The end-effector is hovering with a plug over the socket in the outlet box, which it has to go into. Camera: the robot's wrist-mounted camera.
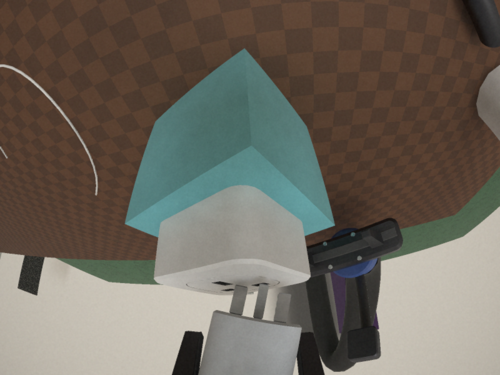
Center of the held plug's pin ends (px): [263, 287]
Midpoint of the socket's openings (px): [232, 285]
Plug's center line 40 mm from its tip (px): [246, 369]
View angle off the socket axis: 79°
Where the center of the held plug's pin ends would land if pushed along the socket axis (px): [263, 279]
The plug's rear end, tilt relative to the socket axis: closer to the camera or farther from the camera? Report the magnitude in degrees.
Farther, 2°
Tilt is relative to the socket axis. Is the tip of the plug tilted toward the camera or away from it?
toward
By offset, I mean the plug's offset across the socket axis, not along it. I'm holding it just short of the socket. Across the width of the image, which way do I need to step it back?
To the left.
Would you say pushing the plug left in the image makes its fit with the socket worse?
No
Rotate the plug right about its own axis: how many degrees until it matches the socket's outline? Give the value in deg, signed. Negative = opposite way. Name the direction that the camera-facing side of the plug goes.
-36
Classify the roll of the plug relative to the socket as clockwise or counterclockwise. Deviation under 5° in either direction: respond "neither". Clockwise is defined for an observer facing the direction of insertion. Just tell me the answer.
Clockwise
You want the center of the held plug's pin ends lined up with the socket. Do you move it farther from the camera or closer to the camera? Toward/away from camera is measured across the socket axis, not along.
Farther
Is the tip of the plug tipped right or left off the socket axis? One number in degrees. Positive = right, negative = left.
14
